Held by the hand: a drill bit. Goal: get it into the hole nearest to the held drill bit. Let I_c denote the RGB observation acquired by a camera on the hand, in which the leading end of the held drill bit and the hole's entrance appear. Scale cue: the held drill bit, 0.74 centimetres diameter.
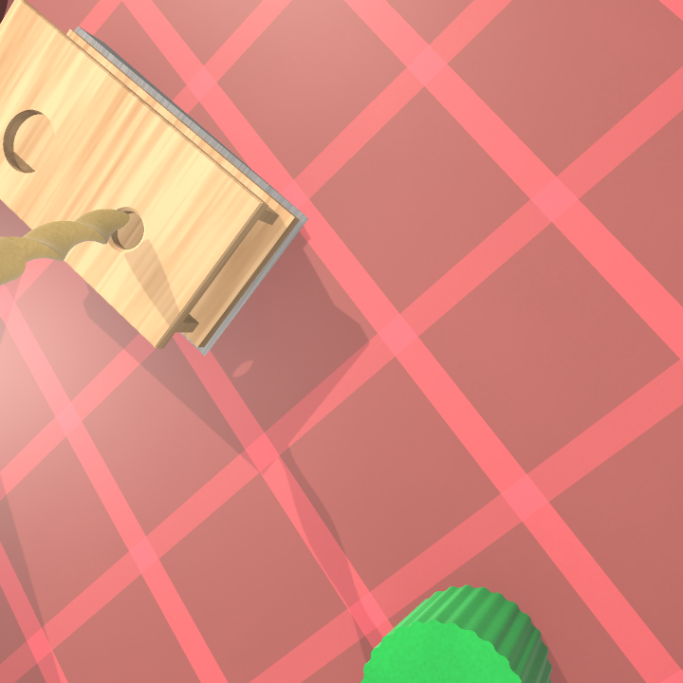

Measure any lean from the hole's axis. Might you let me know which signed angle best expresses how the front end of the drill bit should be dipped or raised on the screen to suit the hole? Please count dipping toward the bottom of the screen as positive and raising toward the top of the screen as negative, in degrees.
+14°

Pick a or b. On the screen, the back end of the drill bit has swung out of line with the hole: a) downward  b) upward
a

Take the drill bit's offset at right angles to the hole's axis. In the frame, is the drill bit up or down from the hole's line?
It's up from the line in the frame.

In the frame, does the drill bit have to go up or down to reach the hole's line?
It has to go down in the frame.

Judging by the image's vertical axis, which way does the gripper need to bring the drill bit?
Down

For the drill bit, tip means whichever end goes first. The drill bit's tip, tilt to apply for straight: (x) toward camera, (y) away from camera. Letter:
x

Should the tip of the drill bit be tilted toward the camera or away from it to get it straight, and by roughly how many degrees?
Toward the camera, 14°

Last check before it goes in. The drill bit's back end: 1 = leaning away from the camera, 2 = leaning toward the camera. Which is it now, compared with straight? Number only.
2
